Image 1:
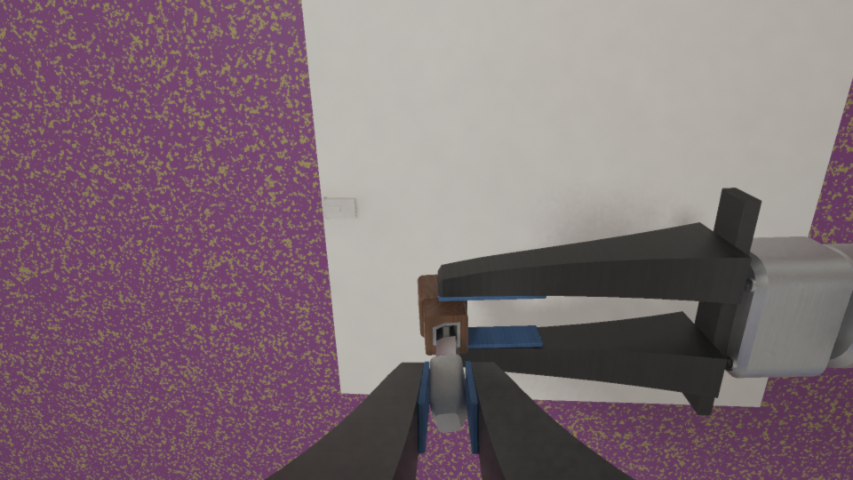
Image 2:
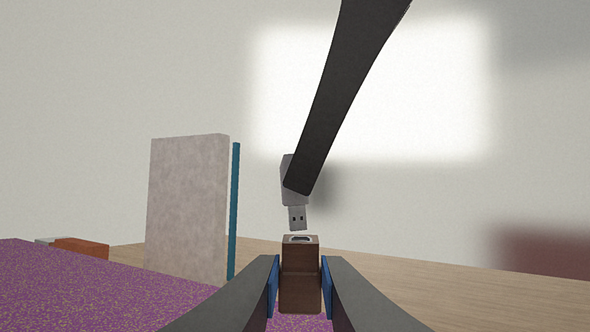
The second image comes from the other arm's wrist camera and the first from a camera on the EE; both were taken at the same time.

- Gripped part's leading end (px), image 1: (447, 345)
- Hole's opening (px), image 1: (446, 335)
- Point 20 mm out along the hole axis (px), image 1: (452, 368)
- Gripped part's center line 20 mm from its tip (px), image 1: (447, 384)
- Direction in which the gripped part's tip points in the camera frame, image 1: [0.03, -0.47, 0.88]
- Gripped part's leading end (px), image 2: (297, 229)
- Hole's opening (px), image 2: (300, 238)
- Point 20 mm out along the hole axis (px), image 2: (301, 197)
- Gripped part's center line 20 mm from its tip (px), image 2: (294, 187)
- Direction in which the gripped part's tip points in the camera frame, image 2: [0.08, 1.00, -0.03]
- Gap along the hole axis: 4 mm
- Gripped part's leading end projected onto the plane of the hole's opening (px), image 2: (297, 238)
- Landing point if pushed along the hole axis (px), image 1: (446, 338)

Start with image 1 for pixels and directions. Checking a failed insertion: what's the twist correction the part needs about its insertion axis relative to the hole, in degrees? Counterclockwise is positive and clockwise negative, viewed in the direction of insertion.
-9°

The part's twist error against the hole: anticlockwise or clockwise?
The twist error is anticlockwise.

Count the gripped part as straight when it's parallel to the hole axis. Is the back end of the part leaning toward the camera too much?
No

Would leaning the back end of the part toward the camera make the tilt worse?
No

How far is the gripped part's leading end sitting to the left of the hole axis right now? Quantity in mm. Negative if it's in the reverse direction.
0

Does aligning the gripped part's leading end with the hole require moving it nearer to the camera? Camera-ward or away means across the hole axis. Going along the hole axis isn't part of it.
Yes

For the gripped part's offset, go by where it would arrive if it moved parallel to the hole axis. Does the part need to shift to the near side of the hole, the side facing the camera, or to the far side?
near

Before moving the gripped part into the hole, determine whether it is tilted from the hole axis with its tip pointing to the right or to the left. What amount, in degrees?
5° right
